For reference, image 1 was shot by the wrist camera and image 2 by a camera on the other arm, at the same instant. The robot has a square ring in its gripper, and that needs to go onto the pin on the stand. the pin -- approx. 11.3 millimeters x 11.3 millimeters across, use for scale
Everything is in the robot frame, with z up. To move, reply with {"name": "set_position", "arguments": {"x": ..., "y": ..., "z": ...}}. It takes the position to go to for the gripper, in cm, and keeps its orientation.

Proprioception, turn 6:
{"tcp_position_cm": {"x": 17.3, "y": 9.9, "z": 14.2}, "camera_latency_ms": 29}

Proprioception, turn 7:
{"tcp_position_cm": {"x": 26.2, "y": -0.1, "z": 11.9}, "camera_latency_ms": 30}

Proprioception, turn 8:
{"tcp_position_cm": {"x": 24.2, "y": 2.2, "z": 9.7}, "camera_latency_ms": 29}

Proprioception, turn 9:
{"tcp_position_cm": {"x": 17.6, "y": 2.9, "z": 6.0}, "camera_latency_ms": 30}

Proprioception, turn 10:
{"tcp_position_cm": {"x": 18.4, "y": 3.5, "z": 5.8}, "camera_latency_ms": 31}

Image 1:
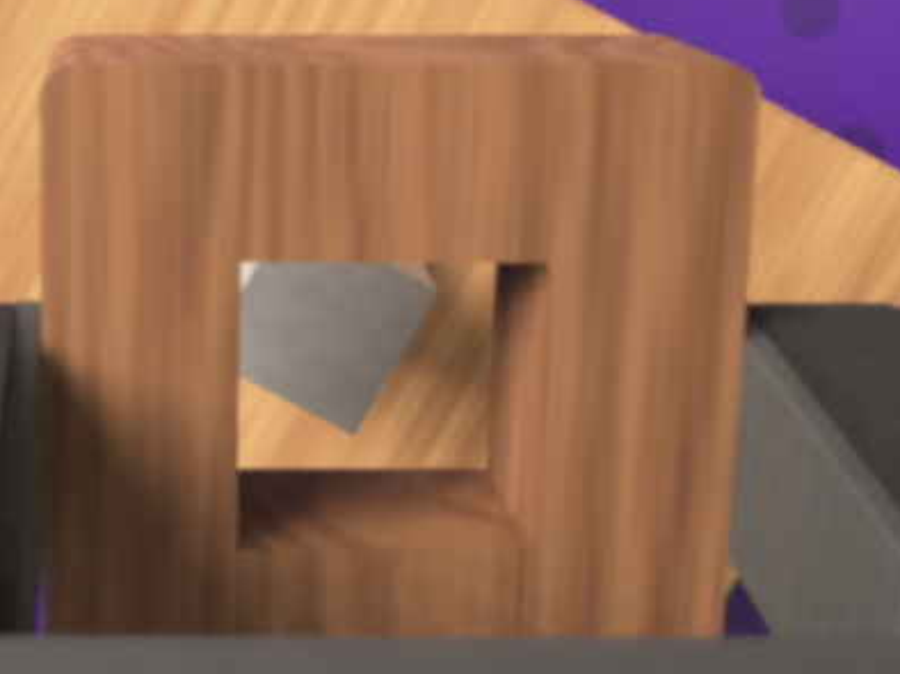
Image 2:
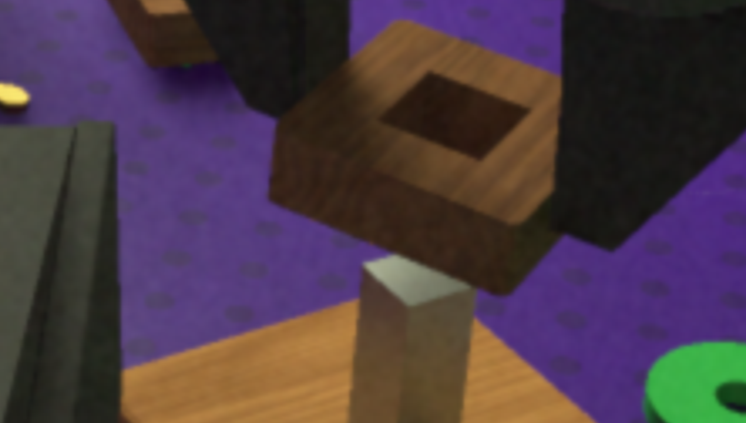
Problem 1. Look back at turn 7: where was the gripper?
{"x": 26.2, "y": -0.1, "z": 11.9}
